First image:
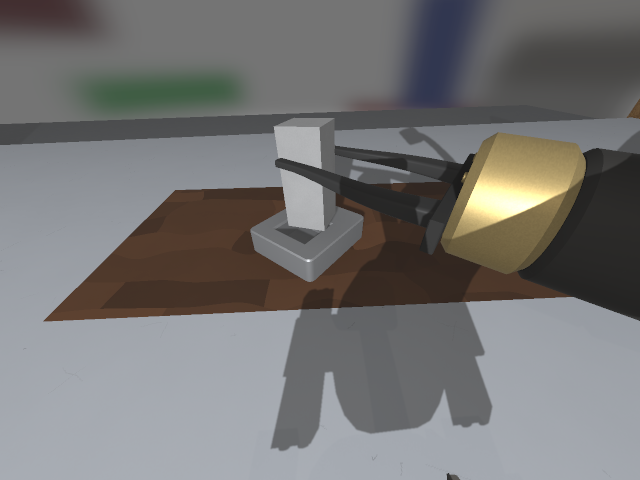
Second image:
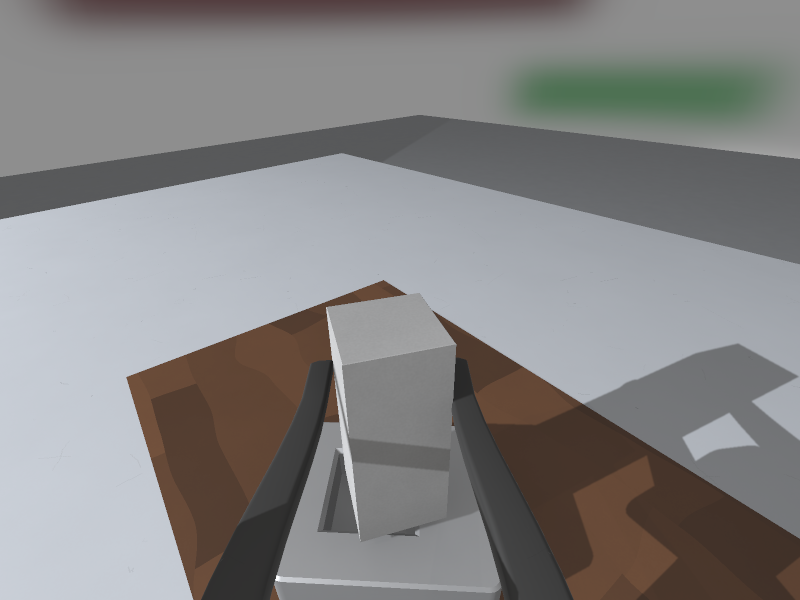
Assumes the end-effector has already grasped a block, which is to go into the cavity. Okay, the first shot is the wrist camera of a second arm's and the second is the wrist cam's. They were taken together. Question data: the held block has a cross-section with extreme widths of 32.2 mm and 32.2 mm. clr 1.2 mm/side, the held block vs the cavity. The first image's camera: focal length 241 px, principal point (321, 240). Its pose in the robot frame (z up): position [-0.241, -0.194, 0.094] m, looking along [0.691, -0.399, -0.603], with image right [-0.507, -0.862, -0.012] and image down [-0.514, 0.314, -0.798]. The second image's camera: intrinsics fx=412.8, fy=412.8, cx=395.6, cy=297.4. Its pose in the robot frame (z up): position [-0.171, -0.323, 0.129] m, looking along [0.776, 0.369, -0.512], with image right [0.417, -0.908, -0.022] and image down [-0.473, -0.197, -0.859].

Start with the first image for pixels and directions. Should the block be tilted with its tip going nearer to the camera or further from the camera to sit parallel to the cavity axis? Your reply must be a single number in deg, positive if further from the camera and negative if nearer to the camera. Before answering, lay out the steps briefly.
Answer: If it were straight, the block would be seen about 58° from end-on
It's seen about 60° from end-on
Its rear end leans 60 - 58 = 2° further from the camera, so its tip points nearer to the camera
Answer: 2

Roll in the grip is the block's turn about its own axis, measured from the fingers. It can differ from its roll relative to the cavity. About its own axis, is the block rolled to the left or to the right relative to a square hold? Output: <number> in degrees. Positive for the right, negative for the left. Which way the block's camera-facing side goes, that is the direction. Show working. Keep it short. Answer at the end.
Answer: Across its tip, its midline runs from (296, 216) to (330, 221)
Square in the fingers, that would run from (298, 214) to (328, 223)
So it's rolled about 16° to the right
Answer: 16

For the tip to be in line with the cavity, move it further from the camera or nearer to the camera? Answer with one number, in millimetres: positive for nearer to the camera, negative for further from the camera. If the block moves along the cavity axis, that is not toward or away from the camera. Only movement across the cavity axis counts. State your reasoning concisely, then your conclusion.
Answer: The first image: tip at (312, 218), cavity at (302, 225)
The second image: tip at (392, 491), cavity at (373, 487)
Let g be the gap along the axis, d the offset away from the first image's camera, and s the offset to the right in the first image
s ≈ 9.2 mm
In the first image it looks 5.4 mm out along the axis: 0.83 g + 0.55 d - 0.01 s = 5.4
In the second image it looks 7.5 mm across the axis (right is positive): 0.85 d + 0.53 s = 7.5
Solving: g = 4.6 mm, d = 3.1 mm
Answer: 3.1

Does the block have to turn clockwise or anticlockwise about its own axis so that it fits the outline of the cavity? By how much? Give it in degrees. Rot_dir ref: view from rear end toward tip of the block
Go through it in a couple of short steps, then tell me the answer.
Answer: Across its tip, its midline runs from (296, 216) to (330, 221)
Matched to the cavity, that would run from (299, 213) to (327, 224)
So it's rolled about 19° anticlockwise
Answer: clockwise, 19 degrees

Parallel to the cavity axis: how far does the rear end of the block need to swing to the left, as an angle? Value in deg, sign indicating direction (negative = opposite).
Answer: -2

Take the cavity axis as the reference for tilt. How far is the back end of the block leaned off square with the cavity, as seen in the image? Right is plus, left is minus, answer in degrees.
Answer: -2°

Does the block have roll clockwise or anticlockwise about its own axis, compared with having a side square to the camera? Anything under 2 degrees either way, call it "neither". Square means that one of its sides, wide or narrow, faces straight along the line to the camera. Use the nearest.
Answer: clockwise

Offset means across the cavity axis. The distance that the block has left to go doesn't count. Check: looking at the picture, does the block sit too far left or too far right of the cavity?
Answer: Too far right

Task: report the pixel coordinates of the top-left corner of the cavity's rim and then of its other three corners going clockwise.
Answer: (274, 227), (301, 211), (330, 223), (304, 242)

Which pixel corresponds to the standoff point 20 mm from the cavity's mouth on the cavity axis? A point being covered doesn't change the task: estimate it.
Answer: (301, 205)

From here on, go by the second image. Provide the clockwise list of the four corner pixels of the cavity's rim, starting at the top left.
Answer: (338, 450), (416, 453), (414, 531), (322, 527)

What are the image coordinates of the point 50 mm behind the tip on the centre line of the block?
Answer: (388, 394)

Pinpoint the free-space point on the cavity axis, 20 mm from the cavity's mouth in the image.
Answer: (370, 455)

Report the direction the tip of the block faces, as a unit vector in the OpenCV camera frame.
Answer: [0.02, 0.88, 0.48]

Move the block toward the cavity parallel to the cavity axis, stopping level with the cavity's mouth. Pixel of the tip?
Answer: (393, 499)

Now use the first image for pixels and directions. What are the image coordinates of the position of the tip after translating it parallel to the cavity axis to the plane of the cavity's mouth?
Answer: (313, 223)

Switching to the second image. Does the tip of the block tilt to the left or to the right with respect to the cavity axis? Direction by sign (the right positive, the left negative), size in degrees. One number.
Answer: 0
